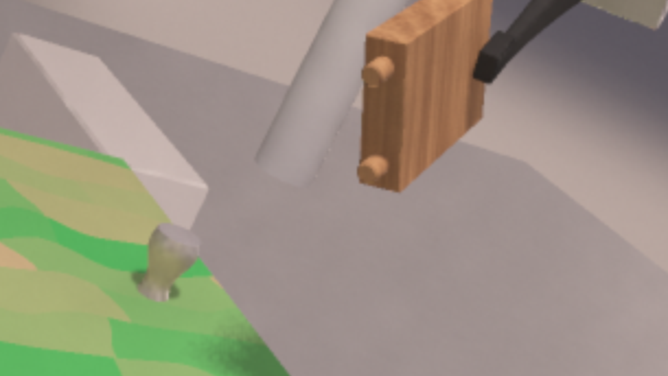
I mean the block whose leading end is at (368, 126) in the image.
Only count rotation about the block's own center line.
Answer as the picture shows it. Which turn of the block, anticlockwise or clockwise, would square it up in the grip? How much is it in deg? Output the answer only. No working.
Clockwise, 12°
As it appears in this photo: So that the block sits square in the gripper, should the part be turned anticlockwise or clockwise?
Clockwise
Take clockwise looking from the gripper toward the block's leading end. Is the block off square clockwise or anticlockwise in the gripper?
Clockwise
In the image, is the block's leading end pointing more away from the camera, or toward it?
Toward
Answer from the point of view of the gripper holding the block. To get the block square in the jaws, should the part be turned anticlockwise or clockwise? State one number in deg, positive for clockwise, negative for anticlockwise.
-12
